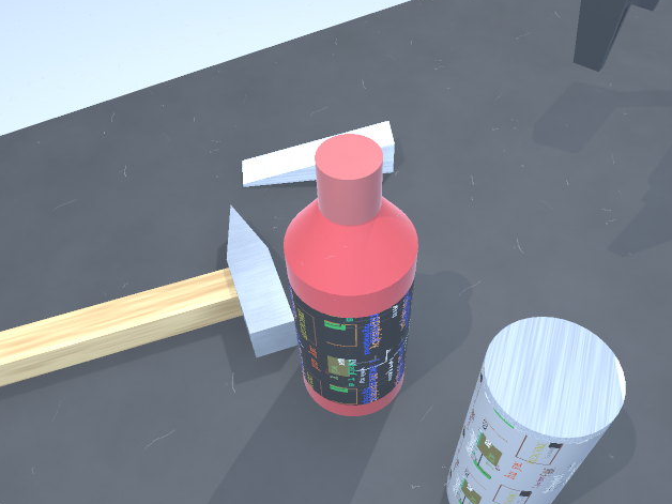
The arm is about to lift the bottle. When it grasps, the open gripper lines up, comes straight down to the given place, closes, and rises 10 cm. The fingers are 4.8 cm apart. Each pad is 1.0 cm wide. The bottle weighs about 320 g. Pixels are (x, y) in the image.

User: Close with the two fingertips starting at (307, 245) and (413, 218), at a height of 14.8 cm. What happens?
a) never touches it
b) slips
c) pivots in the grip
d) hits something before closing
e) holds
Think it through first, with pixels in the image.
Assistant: Way in: clear.
The fingers overlap it by 2.8 cm from their tips.
They meet a corner or a slope.
That's too steep for friction to hold.
Answer: b
